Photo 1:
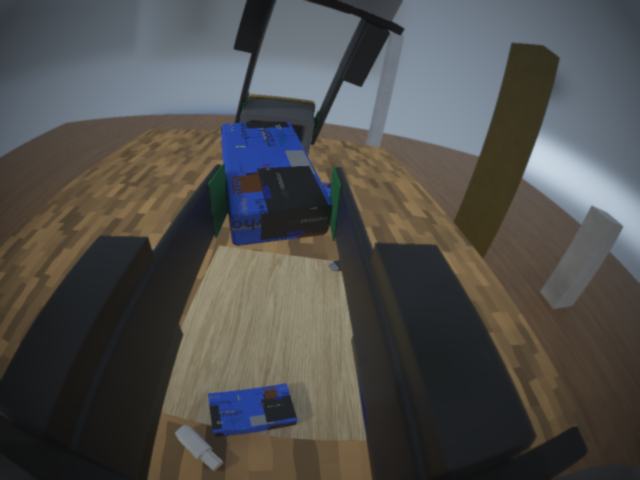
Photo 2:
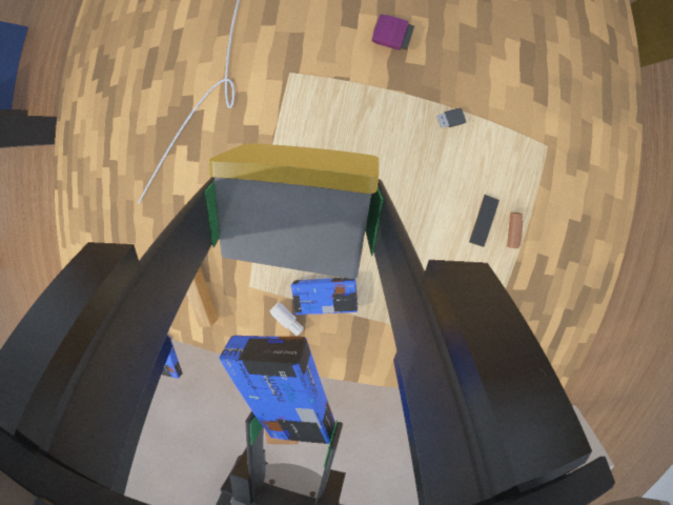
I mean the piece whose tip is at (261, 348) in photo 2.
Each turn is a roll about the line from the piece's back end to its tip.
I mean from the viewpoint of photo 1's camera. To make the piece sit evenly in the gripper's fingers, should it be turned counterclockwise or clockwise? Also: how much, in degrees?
counterclockwise, 5 degrees
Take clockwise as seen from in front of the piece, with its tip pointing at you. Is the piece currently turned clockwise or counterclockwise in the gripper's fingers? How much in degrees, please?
counterclockwise, 5 degrees
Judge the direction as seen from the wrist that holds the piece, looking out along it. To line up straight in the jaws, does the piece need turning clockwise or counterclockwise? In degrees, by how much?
counterclockwise, 5 degrees
